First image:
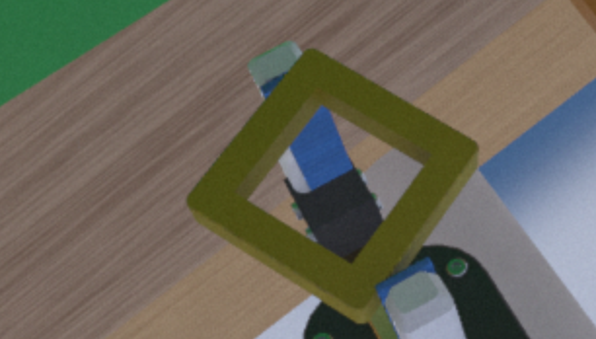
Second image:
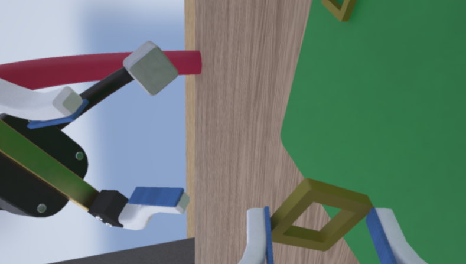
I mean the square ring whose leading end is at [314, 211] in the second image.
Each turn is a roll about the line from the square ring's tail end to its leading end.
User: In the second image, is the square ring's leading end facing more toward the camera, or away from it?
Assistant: away
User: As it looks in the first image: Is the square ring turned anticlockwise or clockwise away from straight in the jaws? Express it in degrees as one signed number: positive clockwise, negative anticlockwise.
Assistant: -28.3
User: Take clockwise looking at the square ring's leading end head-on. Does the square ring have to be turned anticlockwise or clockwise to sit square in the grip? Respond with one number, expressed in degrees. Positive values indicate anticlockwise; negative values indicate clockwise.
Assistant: -28.3
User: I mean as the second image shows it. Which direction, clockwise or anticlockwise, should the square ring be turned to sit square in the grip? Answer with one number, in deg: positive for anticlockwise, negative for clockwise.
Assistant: 28.3
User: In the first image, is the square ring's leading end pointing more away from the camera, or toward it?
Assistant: toward
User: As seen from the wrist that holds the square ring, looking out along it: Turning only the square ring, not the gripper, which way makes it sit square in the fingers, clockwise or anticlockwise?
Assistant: anticlockwise
